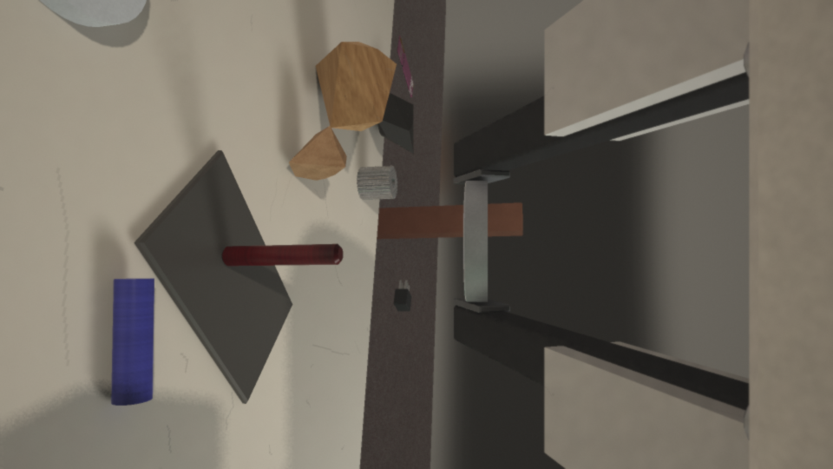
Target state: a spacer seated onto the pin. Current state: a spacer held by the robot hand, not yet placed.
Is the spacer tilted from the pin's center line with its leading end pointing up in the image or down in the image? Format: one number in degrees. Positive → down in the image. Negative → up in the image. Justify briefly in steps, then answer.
Leading end at (466, 241)
10 mm back along its center line: (497, 241)
If it were straight, that would be at (497, 240)
The difference has a component of 0.6 px down in the image
At about 3.08 px/mm, that's 0.6 / 3.08 = 0.2 mm
Its tail end leans asin(0.2 / 10) = 1° that way, so its leading end points up in the image
So: -1

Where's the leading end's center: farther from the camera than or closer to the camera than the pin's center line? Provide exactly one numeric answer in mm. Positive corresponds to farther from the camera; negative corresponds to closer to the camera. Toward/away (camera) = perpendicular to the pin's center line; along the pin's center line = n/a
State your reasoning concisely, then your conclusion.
Leading end at (466, 241), pin at (340, 254)
Gap along the axis ≈ 43.6 mm
Pushed straight on, it lands at (340, 243)
Its miss has a component of 0.3 px farther from the camera
Scale that way ≈ 1.06 px/mm
Offset = 0.3 / 1.06 = 0.3 mm
So: 0.3

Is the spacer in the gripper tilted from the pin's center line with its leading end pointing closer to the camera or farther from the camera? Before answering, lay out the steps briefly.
If it were straight, the spacer would be seen about 83° from end-on
It's seen about 87° from end-on
Its tail end leans 87 - 83 = 4° farther from the camera, so its leading end points closer to the camera
So: closer

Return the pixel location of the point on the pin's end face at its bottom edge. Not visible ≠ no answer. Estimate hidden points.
(340, 261)

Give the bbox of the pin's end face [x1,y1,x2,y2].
[338, 247, 343, 261]

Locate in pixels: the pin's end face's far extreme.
(343, 254)

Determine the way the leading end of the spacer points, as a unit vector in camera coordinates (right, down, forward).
[-0.99, 0.00, 0.14]

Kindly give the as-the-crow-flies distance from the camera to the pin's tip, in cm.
17.1 cm
